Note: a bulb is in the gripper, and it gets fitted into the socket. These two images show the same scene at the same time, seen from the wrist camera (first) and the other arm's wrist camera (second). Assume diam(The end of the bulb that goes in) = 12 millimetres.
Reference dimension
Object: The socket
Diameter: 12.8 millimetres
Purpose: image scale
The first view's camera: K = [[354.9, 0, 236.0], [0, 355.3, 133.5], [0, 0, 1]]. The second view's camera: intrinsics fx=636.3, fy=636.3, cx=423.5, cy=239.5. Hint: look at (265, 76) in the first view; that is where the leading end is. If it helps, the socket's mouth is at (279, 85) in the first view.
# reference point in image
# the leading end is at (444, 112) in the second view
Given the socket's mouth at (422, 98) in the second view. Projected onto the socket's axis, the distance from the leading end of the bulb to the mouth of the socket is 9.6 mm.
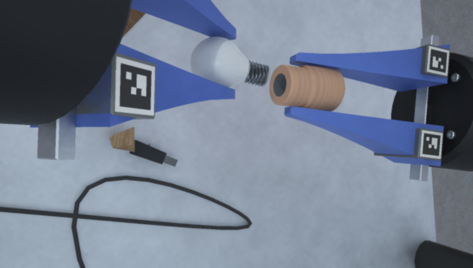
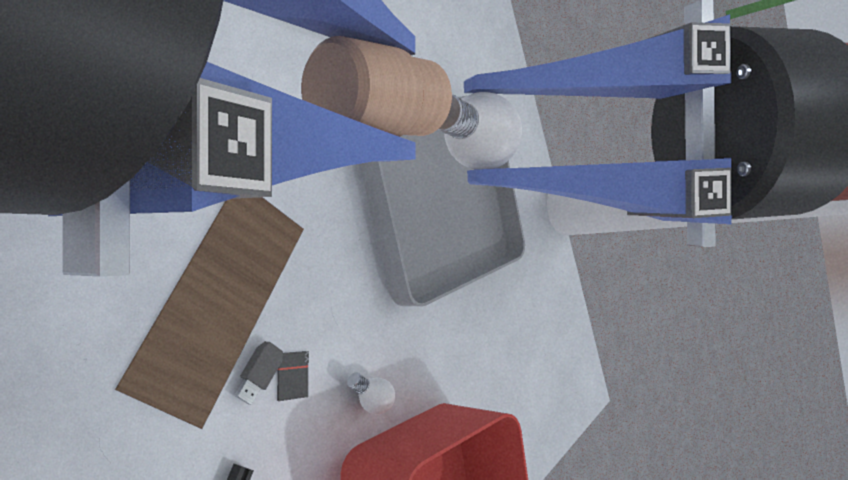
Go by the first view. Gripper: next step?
Swing the bulb's rear end 8° toward the bottom of the picture and 10° to the near side, pivoting on its leading end. Move the bulb 3.6 mm toward the bottom of the picture. Then push it straight in.
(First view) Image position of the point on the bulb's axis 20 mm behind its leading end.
(230, 67)
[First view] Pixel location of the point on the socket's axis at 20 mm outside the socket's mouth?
(247, 81)
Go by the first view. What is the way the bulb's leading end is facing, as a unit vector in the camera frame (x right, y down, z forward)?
[0.93, 0.19, 0.30]
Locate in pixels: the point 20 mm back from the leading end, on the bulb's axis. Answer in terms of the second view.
(473, 126)
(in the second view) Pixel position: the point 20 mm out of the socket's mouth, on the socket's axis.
(462, 103)
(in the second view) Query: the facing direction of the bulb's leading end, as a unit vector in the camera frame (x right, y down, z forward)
[-0.51, -0.07, -0.86]
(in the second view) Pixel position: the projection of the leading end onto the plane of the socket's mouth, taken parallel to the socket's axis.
(425, 110)
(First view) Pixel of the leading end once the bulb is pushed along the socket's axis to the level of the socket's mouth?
(280, 78)
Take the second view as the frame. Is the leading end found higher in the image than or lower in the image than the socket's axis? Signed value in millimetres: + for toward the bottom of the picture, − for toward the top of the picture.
3.4
